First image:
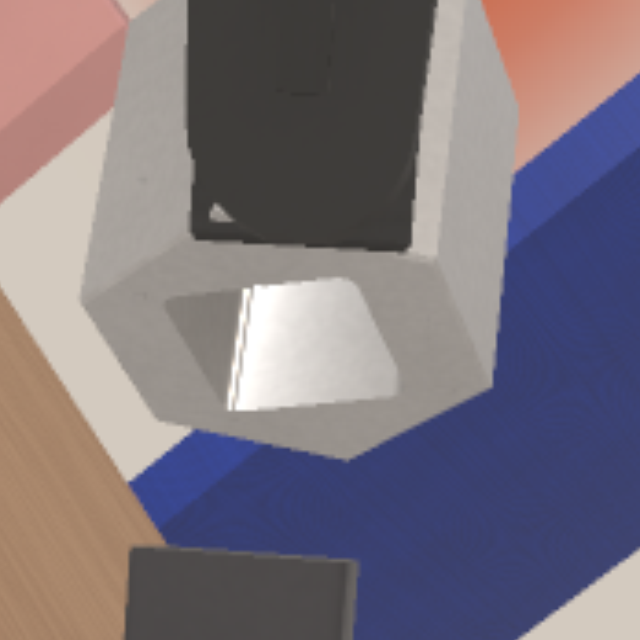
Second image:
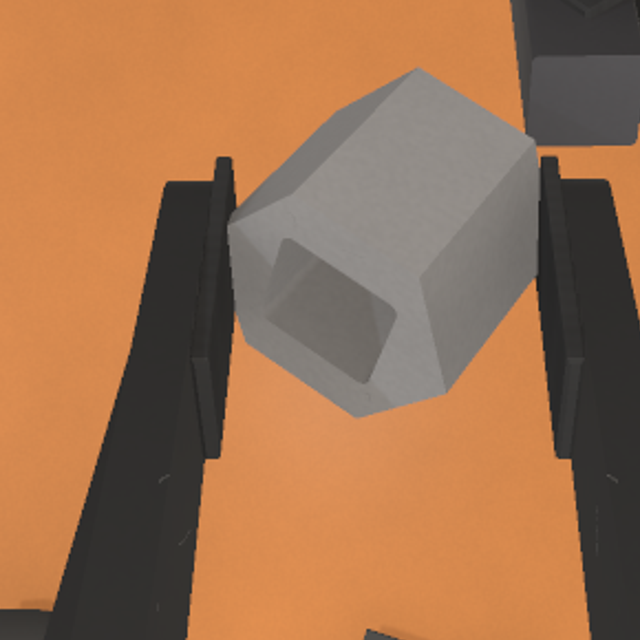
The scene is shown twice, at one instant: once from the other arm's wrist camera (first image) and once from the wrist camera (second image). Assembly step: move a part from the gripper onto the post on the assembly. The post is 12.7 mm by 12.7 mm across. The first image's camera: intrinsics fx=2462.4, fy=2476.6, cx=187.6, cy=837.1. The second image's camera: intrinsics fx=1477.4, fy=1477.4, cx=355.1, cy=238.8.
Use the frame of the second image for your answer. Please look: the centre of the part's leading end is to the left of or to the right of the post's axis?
left

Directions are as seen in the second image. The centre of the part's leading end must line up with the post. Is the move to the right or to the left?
right

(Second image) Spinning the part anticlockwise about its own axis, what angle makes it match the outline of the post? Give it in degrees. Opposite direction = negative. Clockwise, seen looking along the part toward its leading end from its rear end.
17

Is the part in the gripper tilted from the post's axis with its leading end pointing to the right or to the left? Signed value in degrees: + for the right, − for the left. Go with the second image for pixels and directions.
30

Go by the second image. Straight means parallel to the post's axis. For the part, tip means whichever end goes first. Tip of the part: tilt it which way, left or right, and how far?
30° to the left
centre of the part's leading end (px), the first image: [286, 347]
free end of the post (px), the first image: [248, 553]
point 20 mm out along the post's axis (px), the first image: [273, 209]
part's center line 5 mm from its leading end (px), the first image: [295, 284]
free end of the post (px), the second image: [585, 102]
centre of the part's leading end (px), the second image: [444, 179]
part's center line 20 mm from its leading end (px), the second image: [344, 292]
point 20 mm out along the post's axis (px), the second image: [605, 220]
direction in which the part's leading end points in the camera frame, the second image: [0.52, -0.58, 0.63]
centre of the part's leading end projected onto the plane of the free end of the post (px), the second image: [440, 103]
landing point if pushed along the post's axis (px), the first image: [271, 551]

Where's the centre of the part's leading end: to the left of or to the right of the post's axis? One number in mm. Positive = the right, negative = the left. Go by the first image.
1.5

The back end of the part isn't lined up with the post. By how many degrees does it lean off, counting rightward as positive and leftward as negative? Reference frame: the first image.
+3°

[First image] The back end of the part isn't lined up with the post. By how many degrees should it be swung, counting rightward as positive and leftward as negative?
-3°
